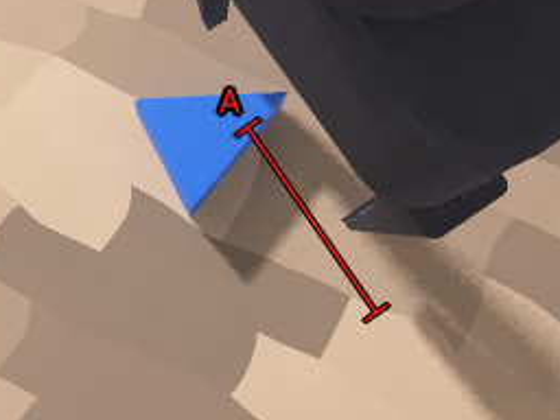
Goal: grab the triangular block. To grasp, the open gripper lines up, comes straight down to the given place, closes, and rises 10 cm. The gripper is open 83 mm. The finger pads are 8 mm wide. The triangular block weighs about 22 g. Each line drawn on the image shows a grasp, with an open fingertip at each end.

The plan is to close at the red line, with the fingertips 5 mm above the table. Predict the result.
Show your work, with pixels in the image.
Open fingertips: (247, 127) and (376, 312)
Way in: a finger hits the triangular block at (240, 119).
Answer: A finger hits the triangular block on the way in.
